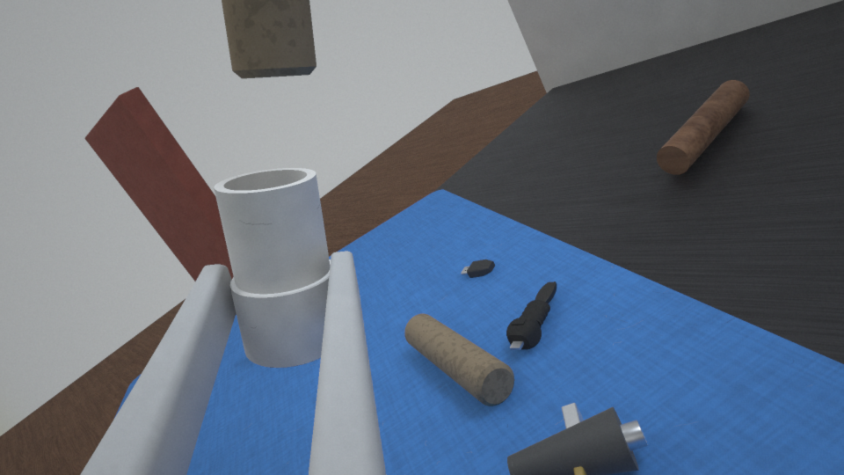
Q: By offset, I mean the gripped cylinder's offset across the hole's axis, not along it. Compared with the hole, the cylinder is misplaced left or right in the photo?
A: Right
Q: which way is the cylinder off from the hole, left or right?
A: right
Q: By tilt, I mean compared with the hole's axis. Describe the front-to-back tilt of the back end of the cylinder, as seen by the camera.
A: Leaning away from the camera
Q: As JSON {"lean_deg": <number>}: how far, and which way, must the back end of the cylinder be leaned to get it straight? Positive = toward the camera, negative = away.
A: {"lean_deg": 2}
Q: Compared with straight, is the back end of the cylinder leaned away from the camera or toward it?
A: Away from the camera
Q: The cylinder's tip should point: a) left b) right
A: b
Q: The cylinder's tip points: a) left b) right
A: a
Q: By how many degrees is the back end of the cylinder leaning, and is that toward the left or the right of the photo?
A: 2°, toward the right.
